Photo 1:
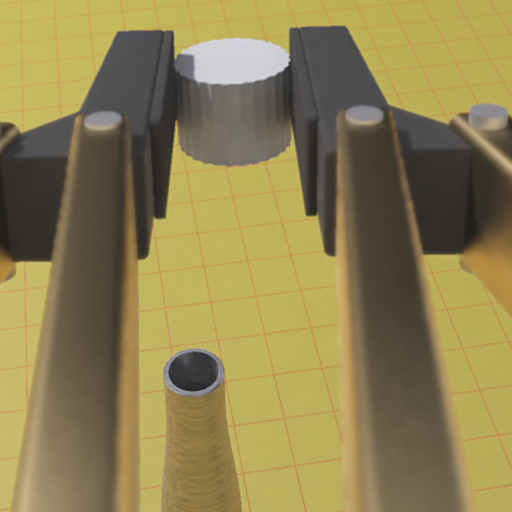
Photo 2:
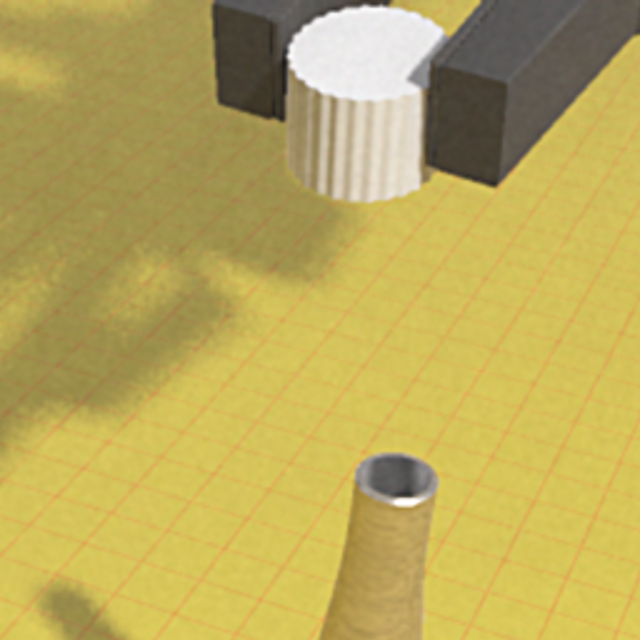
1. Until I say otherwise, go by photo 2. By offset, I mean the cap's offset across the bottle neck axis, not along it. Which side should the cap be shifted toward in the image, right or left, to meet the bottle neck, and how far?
Right, 10.0 mm
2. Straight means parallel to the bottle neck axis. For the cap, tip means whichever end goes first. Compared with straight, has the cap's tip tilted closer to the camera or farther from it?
Farther from the camera.
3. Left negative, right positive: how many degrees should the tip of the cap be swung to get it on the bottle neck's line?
-2°
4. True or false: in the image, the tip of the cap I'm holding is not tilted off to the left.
True
